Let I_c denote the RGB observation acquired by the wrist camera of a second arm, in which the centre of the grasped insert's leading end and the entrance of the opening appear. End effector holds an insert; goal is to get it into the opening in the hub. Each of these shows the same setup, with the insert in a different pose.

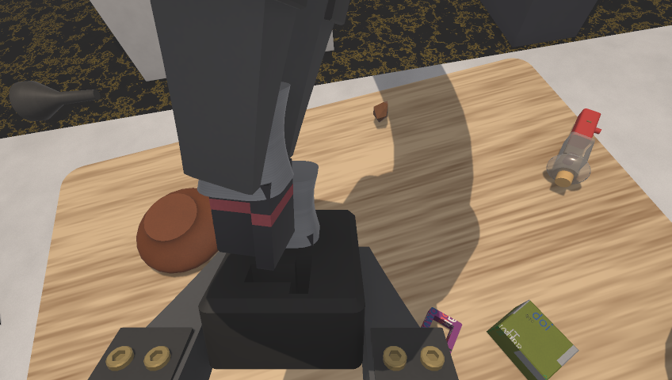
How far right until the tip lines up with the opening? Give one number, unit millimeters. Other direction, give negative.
+5
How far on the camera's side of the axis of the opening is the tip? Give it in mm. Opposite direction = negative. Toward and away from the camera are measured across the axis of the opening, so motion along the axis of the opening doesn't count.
-1
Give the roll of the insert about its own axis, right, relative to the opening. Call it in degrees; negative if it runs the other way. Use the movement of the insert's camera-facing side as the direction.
-10.2
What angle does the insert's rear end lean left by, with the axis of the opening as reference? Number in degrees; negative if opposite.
-0.3
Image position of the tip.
[254, 247]
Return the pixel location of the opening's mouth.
[279, 272]
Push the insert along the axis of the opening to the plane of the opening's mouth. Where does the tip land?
[257, 272]
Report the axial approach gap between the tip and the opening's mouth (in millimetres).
8

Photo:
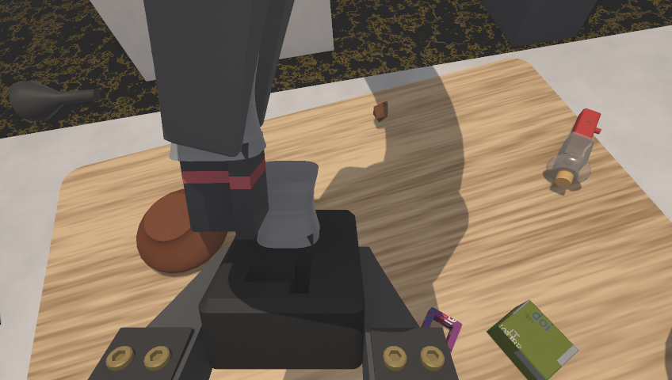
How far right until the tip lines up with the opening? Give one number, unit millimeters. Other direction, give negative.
+11
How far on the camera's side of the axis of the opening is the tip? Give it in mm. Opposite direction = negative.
-3
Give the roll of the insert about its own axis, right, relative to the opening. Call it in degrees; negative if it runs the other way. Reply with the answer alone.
0.0
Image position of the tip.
[230, 225]
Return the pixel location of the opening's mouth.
[279, 272]
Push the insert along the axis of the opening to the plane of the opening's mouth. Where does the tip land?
[236, 272]
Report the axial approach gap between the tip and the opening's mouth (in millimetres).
14

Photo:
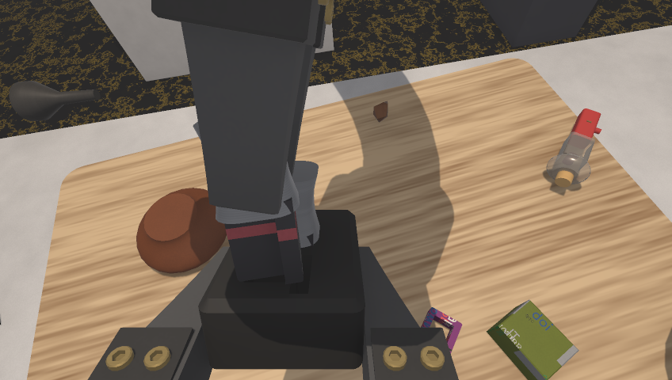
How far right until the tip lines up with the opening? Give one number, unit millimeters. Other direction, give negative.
+2
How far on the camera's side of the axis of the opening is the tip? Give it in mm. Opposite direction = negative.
0
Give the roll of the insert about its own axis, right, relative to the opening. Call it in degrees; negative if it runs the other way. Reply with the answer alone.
+8.4
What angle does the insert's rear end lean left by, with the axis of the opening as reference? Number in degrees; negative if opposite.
+4.7
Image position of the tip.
[271, 268]
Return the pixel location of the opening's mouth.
[279, 272]
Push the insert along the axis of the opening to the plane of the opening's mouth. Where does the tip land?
[271, 272]
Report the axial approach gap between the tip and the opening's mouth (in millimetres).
1

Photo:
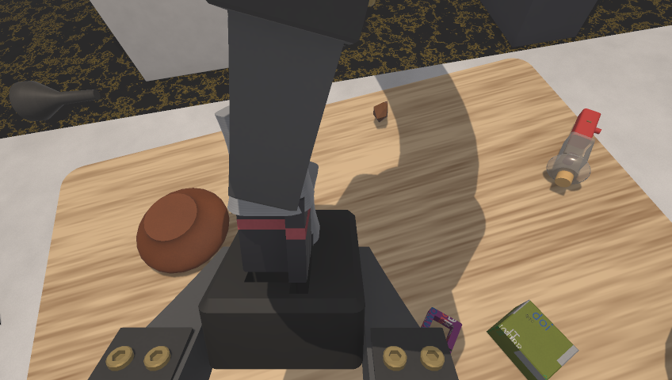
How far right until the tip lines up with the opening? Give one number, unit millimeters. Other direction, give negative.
0
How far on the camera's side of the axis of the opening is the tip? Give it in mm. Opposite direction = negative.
0
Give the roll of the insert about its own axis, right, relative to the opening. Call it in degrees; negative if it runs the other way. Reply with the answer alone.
0.0
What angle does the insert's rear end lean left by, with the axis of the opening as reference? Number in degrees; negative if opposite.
0.0
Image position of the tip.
[278, 263]
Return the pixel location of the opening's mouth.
[279, 272]
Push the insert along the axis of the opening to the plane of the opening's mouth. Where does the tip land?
[279, 272]
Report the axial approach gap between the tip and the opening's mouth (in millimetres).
3

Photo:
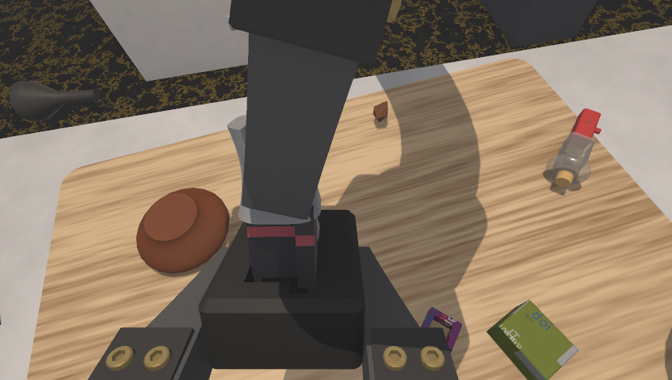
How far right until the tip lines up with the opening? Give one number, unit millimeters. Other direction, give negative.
-2
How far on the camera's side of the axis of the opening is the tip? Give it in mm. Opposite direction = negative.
-1
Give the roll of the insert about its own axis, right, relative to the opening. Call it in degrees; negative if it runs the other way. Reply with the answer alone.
+1.4
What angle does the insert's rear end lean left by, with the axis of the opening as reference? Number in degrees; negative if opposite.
0.0
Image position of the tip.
[286, 269]
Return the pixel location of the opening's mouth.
[279, 272]
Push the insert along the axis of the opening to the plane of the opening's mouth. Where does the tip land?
[286, 269]
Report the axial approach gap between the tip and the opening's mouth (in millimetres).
0

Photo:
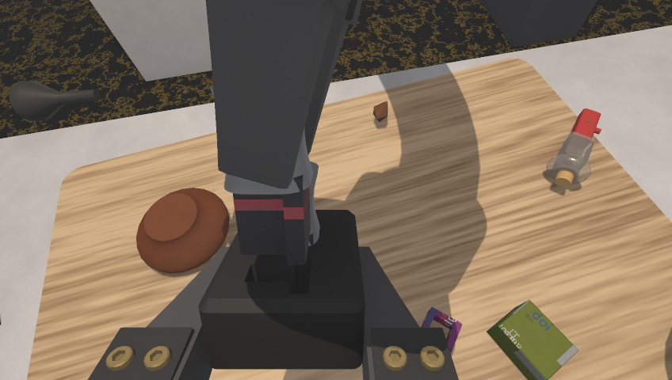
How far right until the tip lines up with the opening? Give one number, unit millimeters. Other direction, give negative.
0
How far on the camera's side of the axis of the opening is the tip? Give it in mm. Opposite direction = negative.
0
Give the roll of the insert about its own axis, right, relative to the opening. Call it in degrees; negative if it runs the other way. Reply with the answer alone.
0.0
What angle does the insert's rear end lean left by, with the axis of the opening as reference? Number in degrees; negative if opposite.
+0.1
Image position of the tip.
[276, 247]
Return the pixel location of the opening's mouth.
[279, 272]
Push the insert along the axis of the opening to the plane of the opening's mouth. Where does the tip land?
[278, 272]
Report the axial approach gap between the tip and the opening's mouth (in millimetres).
8

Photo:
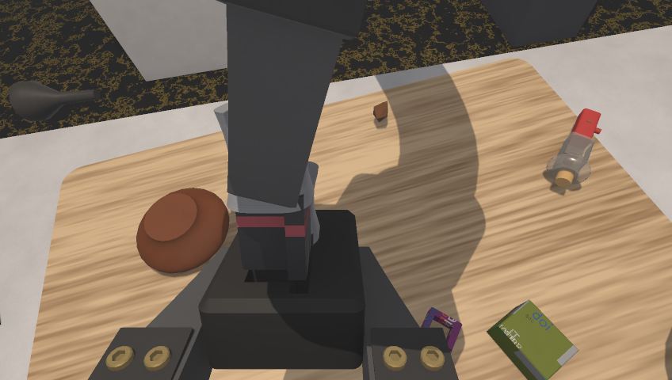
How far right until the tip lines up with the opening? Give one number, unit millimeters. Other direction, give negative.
0
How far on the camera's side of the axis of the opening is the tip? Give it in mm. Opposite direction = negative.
0
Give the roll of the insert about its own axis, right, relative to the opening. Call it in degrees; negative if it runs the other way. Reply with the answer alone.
0.0
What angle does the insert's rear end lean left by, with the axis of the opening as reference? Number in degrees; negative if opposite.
0.0
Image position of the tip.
[277, 261]
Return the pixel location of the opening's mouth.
[279, 272]
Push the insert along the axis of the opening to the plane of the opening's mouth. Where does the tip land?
[278, 272]
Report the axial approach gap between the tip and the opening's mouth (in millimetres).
4

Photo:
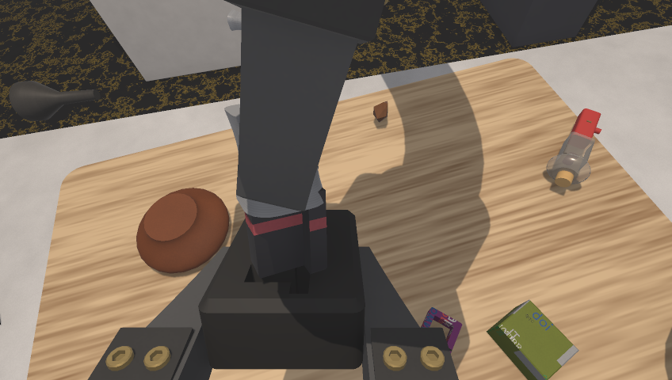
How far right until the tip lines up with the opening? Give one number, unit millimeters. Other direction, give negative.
-2
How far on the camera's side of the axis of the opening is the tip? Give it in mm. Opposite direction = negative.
0
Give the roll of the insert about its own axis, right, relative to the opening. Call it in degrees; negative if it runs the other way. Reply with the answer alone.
+27.3
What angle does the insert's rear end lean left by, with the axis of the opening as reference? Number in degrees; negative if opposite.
+0.6
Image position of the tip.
[285, 262]
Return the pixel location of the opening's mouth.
[279, 272]
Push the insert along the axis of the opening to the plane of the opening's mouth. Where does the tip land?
[286, 271]
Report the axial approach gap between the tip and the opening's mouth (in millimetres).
3
